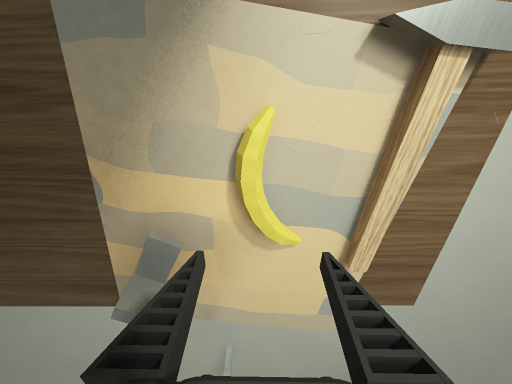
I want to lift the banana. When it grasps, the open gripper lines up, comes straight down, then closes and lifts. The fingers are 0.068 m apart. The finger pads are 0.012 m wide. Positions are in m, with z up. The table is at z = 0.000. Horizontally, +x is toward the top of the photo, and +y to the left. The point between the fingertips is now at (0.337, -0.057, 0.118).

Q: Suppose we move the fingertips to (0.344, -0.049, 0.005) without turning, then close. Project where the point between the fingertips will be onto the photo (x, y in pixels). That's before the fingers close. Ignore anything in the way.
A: (253, 170)

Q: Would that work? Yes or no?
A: Yes
